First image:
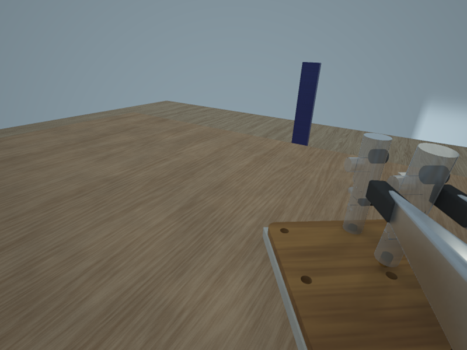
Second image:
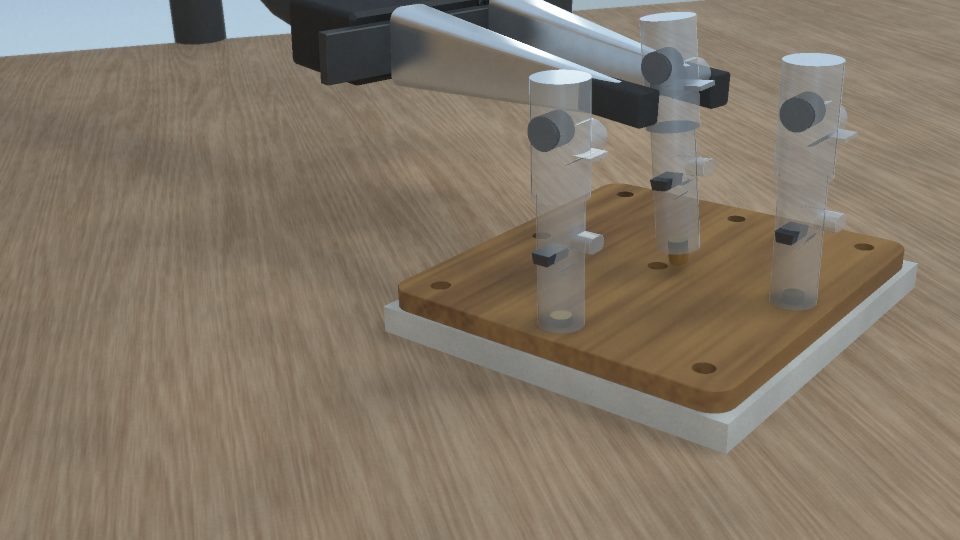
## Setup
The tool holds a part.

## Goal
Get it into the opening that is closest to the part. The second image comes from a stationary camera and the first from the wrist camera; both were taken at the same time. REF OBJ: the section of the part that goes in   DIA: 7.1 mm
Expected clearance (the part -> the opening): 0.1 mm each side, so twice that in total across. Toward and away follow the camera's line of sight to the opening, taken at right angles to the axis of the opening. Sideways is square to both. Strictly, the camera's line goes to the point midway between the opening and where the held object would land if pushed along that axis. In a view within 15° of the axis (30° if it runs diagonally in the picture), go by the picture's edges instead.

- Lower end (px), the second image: (678, 262)

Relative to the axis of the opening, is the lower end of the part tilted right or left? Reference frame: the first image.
Left
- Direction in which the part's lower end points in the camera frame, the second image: [0.11, 0.93, 0.34]
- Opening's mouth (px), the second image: (657, 265)
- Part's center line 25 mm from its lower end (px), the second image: (675, 196)
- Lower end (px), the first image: (383, 264)
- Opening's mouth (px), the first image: (391, 275)

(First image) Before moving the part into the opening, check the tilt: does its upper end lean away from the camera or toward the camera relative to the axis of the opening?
Toward

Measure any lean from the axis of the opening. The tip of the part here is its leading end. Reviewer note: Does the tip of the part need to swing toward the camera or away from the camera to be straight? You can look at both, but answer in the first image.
The tip needs to swing 3.3° toward the camera.
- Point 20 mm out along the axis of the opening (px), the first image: (400, 252)

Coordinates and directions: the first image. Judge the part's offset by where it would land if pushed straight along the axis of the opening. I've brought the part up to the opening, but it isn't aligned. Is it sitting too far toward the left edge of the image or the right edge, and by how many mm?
The left edge, 6.6 mm

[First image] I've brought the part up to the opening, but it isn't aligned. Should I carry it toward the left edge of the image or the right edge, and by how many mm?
The right edge, 6.6 mm
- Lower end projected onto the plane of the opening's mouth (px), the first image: (382, 267)
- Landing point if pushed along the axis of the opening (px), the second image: (678, 269)
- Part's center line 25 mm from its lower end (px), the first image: (396, 237)
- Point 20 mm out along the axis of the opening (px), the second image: (659, 214)
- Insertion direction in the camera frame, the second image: [0.03, 0.92, 0.39]

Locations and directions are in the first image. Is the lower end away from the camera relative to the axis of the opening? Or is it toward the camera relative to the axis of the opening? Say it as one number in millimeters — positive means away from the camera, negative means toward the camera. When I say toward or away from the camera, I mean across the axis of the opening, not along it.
4.7

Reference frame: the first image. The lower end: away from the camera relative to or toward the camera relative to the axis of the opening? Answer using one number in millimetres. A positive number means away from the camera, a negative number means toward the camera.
4.7

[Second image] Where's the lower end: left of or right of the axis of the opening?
Right
